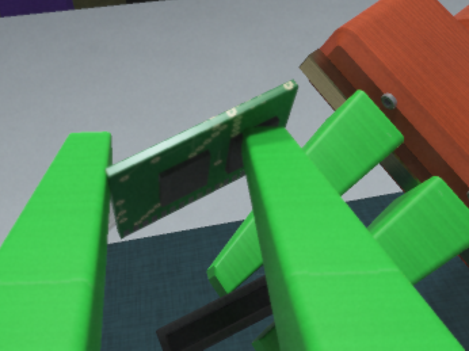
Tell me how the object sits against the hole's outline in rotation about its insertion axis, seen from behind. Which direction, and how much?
Counterclockwise, 2 degrees
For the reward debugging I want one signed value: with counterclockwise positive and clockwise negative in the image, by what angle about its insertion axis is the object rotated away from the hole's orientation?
2°
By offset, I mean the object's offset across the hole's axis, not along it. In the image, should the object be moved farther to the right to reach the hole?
Yes
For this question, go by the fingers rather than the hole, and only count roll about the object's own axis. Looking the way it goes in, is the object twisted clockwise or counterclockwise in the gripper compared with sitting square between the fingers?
It's twisted counterclockwise in the gripper.
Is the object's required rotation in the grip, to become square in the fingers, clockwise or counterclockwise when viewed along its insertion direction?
Clockwise
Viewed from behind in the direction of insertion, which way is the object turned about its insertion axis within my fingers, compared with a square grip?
Anticlockwise
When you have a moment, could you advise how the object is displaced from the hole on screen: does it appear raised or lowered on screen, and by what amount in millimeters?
Raised, 18.0 mm
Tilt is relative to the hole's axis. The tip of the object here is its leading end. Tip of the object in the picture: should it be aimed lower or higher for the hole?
higher
